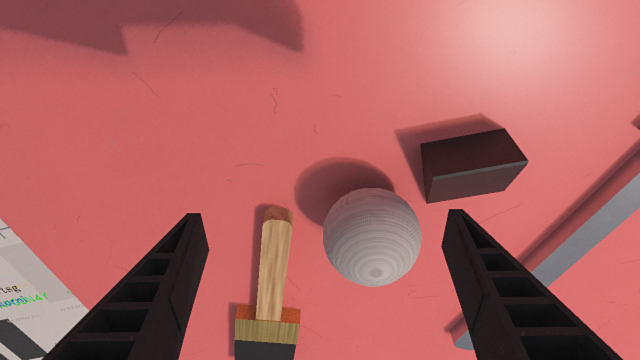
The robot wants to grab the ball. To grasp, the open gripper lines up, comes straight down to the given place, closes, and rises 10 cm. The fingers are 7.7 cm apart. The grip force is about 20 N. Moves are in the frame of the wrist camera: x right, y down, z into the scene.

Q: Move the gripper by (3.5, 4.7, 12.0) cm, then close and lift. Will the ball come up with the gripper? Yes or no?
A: No
